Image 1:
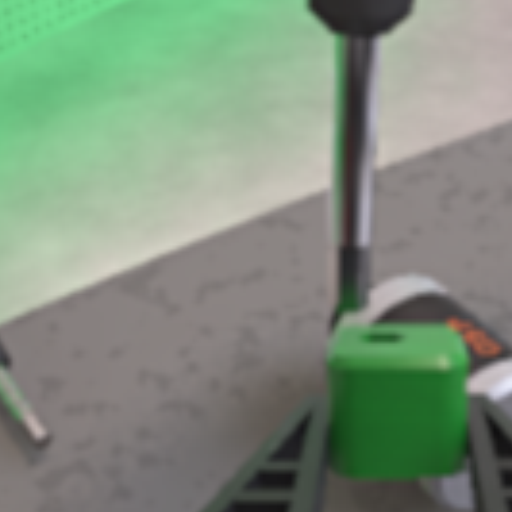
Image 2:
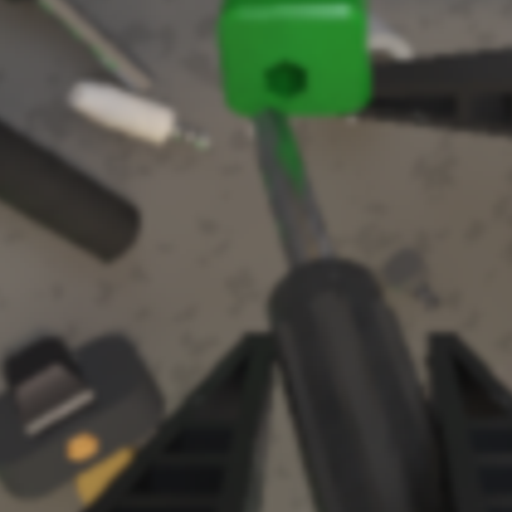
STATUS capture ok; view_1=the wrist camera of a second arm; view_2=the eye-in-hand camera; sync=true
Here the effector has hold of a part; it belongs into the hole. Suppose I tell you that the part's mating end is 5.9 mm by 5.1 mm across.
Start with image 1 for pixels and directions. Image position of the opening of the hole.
(381, 337)
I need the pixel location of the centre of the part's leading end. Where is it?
(347, 307)
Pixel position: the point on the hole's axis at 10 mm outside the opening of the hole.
(380, 265)
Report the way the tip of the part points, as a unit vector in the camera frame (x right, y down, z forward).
[-0.06, 0.87, 0.48]
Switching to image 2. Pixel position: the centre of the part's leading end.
(268, 123)
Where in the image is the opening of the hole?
(285, 80)
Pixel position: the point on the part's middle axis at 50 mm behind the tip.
(340, 356)
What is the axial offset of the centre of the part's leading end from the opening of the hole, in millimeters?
3.8 mm
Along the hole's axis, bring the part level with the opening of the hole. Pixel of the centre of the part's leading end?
(270, 108)
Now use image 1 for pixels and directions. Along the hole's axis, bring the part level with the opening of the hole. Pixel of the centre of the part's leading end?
(348, 334)
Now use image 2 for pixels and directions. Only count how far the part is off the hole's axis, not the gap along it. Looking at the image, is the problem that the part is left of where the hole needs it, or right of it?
It's left of it.
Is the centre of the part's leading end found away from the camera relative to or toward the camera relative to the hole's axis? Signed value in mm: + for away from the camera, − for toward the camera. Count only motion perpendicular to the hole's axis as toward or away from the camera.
+4.9
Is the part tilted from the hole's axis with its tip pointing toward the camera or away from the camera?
Away
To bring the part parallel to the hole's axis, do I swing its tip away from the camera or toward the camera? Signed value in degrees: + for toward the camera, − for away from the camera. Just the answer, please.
+5
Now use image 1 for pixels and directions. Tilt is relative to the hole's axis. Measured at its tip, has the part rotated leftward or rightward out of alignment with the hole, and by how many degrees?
Leftward, 3°
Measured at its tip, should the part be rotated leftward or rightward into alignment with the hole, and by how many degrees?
Rightward, 3°
